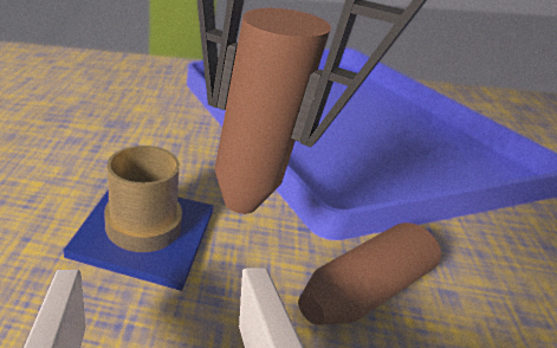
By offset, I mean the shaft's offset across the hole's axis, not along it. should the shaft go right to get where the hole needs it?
no
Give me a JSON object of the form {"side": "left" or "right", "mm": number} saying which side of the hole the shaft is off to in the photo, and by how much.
{"side": "right", "mm": 32.1}
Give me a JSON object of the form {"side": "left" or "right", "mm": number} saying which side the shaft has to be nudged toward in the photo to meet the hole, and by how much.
{"side": "left", "mm": 32.1}
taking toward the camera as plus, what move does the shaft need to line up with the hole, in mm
-24.3 mm
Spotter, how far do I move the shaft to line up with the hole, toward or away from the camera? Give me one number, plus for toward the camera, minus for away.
-24.3 mm
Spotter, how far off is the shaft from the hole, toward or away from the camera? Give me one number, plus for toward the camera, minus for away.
+24.3 mm
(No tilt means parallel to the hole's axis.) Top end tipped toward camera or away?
toward
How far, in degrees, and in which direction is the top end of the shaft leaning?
3° to the right
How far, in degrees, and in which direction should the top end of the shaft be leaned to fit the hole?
3° to the left
